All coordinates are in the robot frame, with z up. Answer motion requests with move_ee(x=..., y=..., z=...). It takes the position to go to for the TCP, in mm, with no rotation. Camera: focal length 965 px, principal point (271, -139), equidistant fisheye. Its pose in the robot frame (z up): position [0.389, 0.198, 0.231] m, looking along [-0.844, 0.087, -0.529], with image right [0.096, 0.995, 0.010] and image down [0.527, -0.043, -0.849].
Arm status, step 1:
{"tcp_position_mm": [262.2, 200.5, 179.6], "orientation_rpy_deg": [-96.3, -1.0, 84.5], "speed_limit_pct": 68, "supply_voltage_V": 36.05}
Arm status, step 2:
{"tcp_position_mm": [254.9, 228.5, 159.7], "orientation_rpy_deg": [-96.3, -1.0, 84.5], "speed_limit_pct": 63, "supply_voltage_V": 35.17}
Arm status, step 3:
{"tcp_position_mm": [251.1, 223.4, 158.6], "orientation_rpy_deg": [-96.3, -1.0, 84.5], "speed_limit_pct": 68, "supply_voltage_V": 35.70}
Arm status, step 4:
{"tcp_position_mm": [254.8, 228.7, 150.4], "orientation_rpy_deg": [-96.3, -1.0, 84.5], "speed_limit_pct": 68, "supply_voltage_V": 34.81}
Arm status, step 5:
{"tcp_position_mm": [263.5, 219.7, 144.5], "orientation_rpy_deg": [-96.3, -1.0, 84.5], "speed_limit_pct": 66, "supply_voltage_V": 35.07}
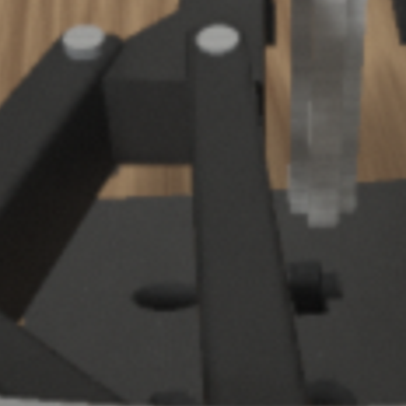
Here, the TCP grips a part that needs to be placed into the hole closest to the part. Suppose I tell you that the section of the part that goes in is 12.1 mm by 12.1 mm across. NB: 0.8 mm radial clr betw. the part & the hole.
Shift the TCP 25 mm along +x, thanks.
move_ee(x=288.5, y=219.7, z=144.5)
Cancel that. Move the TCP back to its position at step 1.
move_ee(x=262.2, y=200.5, z=179.6)
